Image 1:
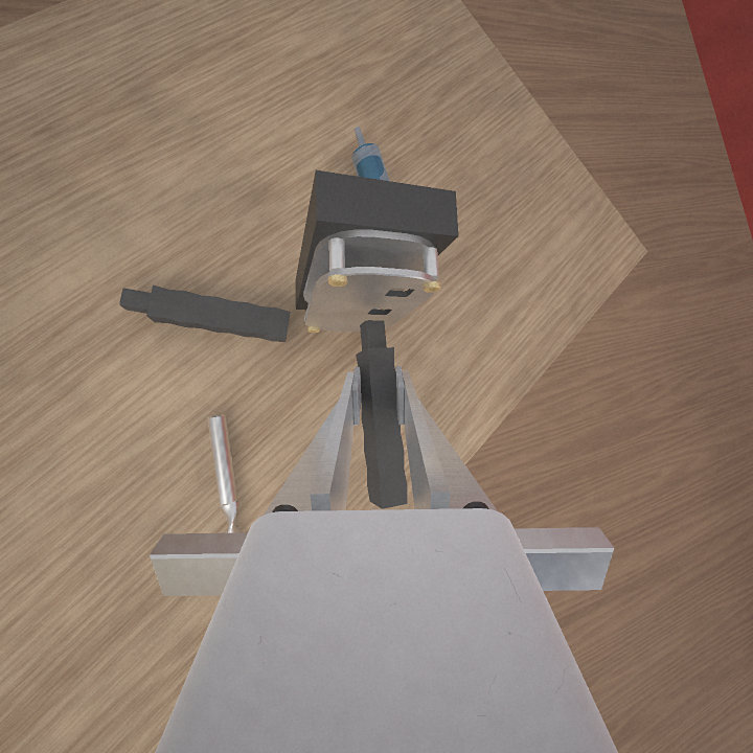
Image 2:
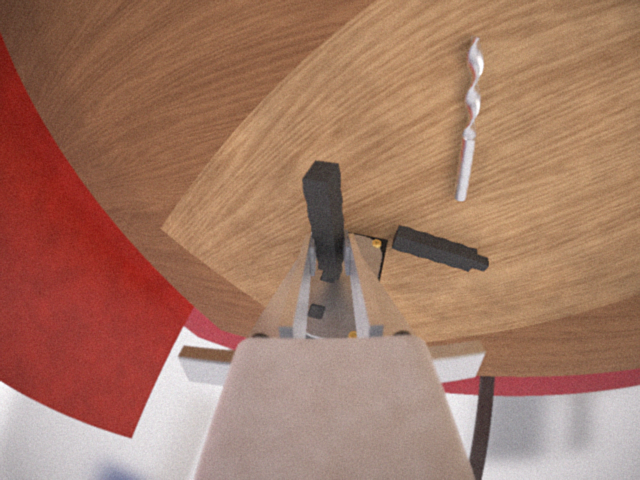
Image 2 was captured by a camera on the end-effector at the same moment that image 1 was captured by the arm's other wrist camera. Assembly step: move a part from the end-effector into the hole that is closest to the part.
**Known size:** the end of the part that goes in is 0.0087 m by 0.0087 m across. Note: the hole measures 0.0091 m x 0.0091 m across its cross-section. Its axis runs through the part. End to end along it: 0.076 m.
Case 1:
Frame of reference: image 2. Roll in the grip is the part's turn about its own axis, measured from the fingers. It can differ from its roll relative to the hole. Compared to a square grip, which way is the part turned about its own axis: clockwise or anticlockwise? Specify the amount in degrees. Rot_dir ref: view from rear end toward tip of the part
21° clockwise
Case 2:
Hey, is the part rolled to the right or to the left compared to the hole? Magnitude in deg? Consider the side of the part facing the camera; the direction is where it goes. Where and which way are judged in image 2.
5° left
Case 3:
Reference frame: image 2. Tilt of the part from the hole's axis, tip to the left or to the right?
right
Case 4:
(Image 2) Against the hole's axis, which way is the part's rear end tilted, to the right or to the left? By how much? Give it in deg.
3° left
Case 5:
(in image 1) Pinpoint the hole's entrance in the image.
(379, 311)
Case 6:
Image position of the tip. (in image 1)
(371, 322)
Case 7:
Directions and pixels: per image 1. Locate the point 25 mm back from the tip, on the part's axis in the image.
(377, 380)
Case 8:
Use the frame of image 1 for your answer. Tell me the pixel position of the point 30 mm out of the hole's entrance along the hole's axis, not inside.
(382, 380)
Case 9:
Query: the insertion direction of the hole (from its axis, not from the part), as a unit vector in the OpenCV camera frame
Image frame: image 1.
[-0.04, -0.99, 0.10]
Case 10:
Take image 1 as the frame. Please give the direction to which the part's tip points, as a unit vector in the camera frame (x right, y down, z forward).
[-0.09, -0.99, 0.08]
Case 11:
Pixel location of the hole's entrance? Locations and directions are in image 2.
(328, 276)
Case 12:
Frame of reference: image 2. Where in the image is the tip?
(334, 273)
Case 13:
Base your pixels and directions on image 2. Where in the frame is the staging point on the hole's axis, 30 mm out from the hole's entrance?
(326, 246)
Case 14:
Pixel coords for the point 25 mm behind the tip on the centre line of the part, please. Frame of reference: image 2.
(330, 247)
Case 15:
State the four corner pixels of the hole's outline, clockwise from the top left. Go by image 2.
(323, 268), (337, 271), (333, 283), (319, 280)
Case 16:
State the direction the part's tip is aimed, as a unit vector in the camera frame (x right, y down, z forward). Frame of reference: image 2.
[0.09, 0.66, 0.75]
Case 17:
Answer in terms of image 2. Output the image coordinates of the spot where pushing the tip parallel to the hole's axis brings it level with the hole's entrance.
(334, 277)
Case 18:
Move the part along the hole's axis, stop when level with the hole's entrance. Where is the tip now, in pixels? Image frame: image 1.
(371, 311)
